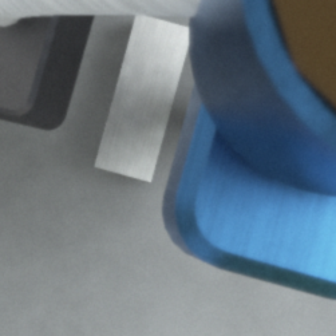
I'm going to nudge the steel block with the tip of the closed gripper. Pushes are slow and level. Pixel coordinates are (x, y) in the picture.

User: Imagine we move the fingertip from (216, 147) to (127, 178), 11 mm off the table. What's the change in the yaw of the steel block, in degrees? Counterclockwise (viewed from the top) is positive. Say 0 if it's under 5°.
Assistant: -22
